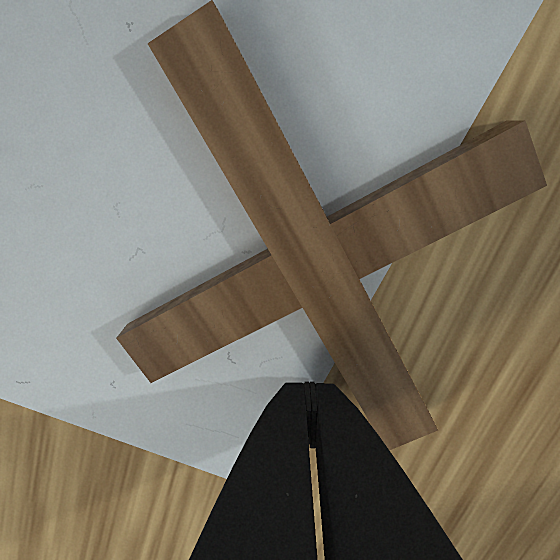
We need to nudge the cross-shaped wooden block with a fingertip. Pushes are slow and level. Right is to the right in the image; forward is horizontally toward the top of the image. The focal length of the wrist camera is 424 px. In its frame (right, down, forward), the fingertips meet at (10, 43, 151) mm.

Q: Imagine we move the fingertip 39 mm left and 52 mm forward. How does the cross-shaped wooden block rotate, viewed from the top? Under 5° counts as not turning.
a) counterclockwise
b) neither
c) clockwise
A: c
